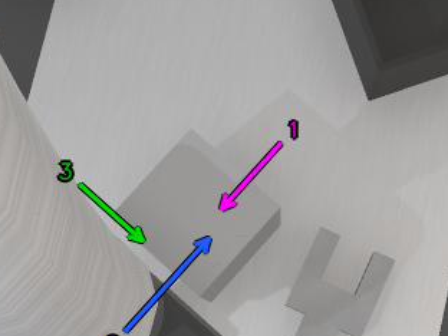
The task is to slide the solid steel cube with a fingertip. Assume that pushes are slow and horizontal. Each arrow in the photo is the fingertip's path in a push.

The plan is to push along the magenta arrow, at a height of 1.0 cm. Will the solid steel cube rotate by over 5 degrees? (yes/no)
no
